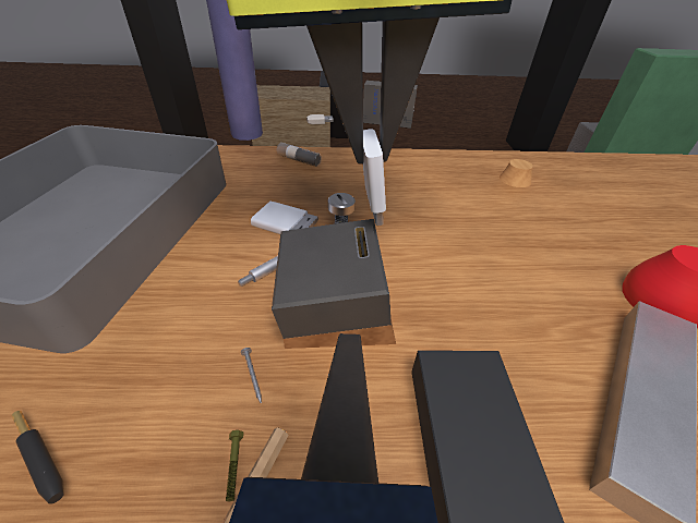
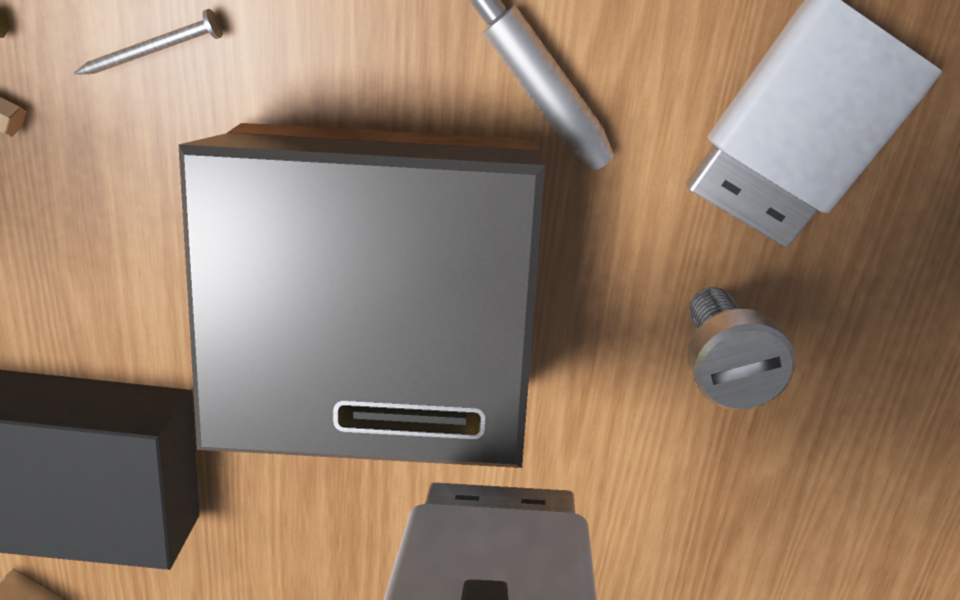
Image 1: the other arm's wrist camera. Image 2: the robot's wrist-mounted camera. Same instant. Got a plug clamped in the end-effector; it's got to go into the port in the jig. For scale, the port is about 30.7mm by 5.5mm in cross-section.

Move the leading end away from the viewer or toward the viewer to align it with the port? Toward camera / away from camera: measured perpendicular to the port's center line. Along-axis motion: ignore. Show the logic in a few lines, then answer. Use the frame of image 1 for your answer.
Image 1: leading end at (376, 211), port at (361, 241)
Image 2: leading end at (501, 496), port at (409, 420)
Let g be the gap along the axis, d the offset away from image 1's camera, and s the offset to the right in image 1
s ≈ 11.7 mm
In image 1 it looks 18.8 mm out along the axis: 0.78 g + 0.63 d - 0.02 s = 18.8
In image 2 it looks 22.7 mm across the axis (right is positive): 0.99 d + 0.15 s = 22.7
Solving: g = 7.3 mm, d = 21.2 mm
Final answer: toward
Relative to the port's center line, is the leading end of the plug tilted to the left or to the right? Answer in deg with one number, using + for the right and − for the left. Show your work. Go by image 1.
Leading end at (376, 211)
50 mm back along its center line: (370, 142)
If it were straight, that would be at (370, 140)
The difference has a component of 0.6 px to the left
At about 1.73 px/mm, that's 0.6 / 1.73 = 0.3 mm
Its tail end leans asin(0.3 / 50) = 0° that way
Final answer: 0
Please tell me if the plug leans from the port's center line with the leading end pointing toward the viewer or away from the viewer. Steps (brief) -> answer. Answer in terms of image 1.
If it were straight, the plug would be seen about 55° from end-on
It's seen about 53° from end-on
Its tail end leans 55 - 53 = 2° toward the viewer, so its leading end points away from the viewer
Final answer: away
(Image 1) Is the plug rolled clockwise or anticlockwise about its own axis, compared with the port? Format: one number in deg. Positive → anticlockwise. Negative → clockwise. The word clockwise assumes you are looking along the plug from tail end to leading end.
1
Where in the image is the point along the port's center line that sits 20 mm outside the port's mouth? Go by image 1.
(358, 216)
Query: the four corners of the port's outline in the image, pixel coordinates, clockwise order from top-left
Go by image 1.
(355, 228), (363, 226), (368, 256), (359, 257)
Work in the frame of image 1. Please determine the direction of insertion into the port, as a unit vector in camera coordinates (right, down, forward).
[0.12, 0.73, 0.67]
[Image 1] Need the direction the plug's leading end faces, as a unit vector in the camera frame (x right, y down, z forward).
[0.12, 0.70, 0.70]
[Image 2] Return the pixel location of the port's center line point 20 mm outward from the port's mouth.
(397, 466)
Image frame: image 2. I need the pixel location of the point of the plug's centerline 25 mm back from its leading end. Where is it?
(494, 570)
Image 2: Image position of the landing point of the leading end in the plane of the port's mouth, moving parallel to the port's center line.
(501, 478)
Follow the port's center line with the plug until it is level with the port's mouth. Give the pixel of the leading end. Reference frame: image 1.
(377, 220)
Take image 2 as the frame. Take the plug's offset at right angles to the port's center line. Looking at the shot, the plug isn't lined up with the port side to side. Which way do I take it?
Left
